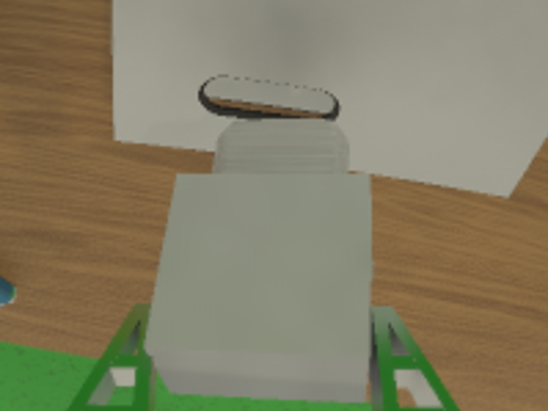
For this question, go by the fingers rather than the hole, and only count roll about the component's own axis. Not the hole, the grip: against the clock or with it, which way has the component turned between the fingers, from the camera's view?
against

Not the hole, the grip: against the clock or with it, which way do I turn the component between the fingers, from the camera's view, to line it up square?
with

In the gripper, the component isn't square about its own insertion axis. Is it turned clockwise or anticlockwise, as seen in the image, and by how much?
anticlockwise, 8°

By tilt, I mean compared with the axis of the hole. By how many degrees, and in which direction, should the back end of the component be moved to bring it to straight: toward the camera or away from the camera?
3°, toward the camera

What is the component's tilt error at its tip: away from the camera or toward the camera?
The tip is off by 3° toward the camera.

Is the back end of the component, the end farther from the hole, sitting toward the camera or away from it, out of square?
Away from it

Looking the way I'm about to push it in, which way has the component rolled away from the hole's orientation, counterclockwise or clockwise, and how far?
Counterclockwise, 14°.

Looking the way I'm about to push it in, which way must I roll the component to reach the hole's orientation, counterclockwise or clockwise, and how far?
Clockwise, 14°.

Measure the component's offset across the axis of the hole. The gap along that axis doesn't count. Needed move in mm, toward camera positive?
-1.6 mm

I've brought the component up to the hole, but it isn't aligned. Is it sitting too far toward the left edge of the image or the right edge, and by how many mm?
The right edge, 3.0 mm

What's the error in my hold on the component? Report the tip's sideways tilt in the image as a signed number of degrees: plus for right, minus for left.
2°
